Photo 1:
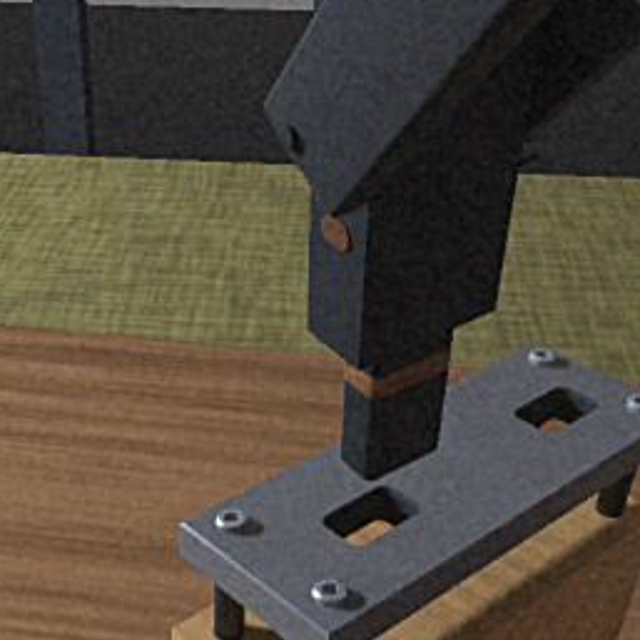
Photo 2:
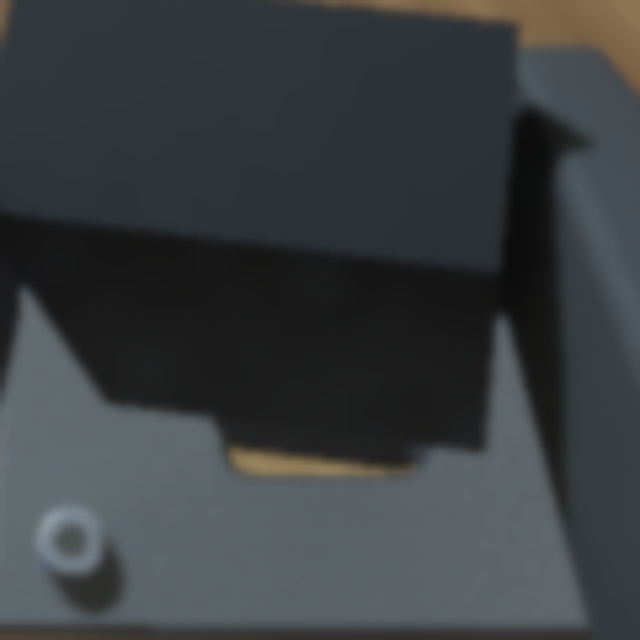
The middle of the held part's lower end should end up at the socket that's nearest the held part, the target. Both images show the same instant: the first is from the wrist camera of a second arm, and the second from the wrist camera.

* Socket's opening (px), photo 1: [371, 514]
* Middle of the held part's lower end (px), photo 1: [389, 453]
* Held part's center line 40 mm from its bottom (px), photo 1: [414, 185]
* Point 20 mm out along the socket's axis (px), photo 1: [386, 399]
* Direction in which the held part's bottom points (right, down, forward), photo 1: [0.05, 0.70, 0.71]
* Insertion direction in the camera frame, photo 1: [0.00, 0.77, 0.63]
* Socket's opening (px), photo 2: [326, 415]
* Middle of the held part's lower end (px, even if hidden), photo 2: [323, 408]
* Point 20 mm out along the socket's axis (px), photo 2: [345, 340]
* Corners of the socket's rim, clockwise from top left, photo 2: [228, 360], [422, 361], [426, 472], [228, 471]
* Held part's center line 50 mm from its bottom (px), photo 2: [271, 204]
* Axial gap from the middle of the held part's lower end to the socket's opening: 12.8 mm
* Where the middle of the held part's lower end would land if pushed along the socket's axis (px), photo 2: [313, 452]
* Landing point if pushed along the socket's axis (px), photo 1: [379, 525]

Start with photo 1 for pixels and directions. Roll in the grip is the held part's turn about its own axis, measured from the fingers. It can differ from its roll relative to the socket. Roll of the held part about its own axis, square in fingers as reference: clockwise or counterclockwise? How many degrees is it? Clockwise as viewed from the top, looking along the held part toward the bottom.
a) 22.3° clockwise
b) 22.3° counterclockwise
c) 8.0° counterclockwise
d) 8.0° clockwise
d

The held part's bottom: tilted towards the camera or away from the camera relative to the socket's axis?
Away

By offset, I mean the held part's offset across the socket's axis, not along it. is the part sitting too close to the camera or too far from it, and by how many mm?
too close to the camera, 2.3 mm

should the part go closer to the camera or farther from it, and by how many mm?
farther from the camera, 2.3 mm

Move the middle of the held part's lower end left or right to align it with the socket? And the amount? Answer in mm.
Left, 1.3 mm

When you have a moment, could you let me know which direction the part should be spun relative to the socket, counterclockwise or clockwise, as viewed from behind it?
Counterclockwise

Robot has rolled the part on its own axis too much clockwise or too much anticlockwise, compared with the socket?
clockwise

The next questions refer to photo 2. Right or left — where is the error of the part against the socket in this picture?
Left
